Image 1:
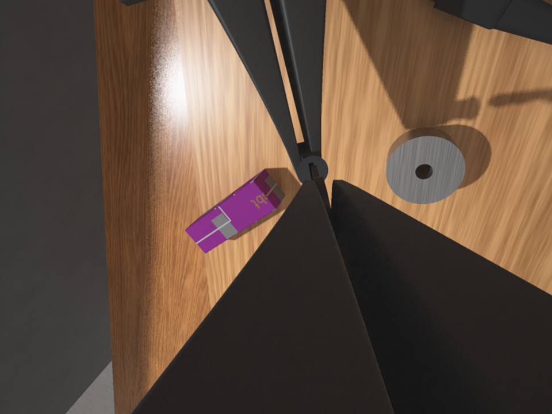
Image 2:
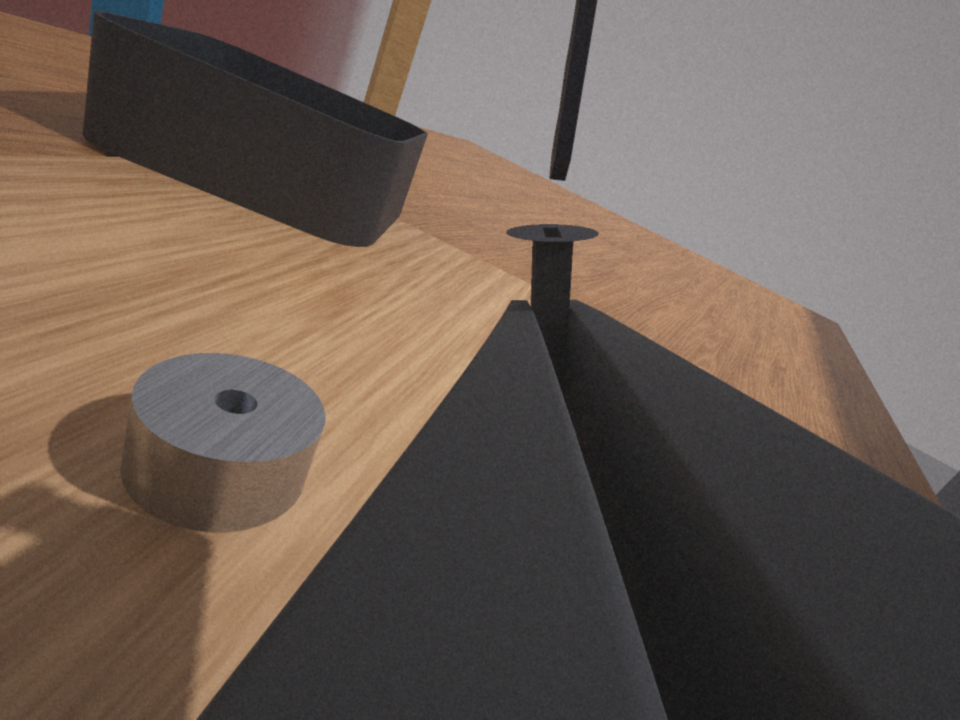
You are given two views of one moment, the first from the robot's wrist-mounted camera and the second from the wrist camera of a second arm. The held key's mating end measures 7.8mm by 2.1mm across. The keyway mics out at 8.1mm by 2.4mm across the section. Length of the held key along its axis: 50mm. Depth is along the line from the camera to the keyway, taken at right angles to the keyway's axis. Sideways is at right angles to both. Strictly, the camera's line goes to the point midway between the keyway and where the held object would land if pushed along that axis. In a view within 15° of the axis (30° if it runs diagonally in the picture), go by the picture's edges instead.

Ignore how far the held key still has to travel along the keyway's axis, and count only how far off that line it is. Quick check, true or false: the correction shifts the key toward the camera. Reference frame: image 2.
False
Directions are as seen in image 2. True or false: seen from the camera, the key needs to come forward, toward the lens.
False
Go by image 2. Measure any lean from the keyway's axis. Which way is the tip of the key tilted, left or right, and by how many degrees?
Left, 7 degrees
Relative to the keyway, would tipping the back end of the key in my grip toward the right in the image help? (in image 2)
No
